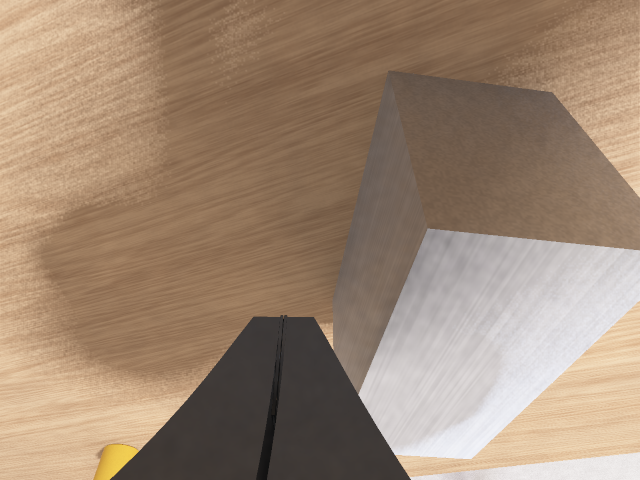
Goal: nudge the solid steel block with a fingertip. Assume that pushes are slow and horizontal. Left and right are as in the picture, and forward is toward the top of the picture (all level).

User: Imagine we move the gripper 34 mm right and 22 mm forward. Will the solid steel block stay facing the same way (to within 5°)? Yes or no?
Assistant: No

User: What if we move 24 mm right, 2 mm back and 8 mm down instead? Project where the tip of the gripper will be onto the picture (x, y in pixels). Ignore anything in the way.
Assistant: (373, 304)
